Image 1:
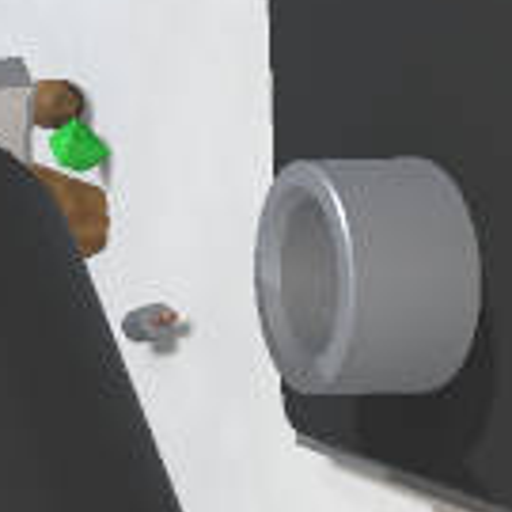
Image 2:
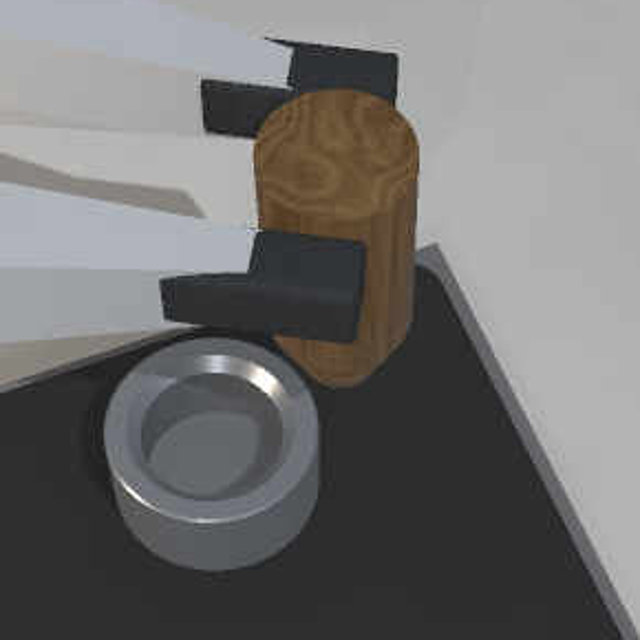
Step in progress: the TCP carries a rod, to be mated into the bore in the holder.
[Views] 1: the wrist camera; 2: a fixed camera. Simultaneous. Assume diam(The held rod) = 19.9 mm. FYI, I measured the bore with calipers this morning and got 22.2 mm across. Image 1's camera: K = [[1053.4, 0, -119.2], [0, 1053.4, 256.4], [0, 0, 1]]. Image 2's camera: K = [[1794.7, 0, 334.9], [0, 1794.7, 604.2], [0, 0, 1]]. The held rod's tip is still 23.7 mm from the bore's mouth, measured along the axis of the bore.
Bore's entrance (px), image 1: (297, 277)
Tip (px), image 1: (101, 219)
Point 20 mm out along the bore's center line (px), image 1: (157, 281)
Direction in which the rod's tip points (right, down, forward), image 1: [1.00, -0.03, 0.03]
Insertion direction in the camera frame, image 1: [1.00, -0.03, 0.02]
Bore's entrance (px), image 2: (211, 426)
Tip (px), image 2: (340, 357)
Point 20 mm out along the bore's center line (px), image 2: (202, 355)
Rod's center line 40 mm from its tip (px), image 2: (336, 176)
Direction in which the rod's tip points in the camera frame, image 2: [0.01, 0.42, 0.91]
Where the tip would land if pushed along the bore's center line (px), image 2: (339, 442)
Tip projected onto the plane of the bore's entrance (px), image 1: (249, 215)
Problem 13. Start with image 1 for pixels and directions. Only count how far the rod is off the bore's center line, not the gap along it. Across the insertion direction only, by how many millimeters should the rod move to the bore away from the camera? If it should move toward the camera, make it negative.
-18 mm
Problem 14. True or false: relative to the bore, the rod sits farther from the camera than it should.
True
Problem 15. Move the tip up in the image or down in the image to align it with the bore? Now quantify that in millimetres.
Down, 10 mm
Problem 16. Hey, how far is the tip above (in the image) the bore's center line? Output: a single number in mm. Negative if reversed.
10
